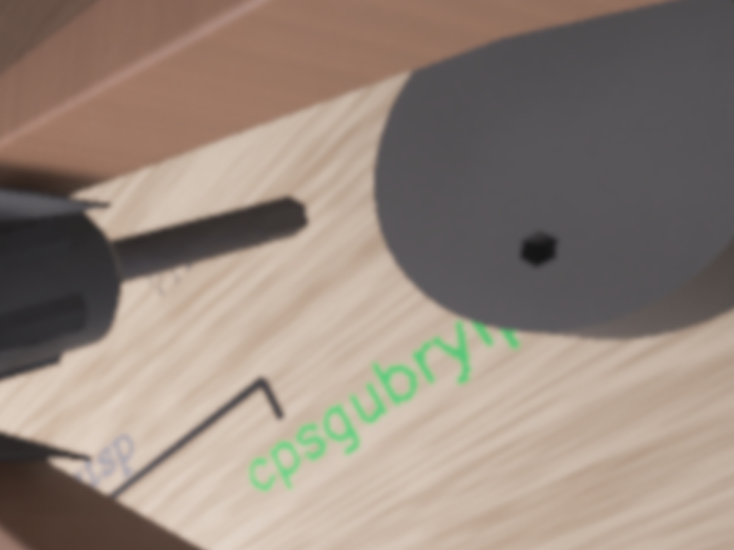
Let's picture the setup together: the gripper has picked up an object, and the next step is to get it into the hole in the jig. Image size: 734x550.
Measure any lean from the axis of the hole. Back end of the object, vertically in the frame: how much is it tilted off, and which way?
18°, down

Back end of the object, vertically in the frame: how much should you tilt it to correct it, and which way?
18°, up

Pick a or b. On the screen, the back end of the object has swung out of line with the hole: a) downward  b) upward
a
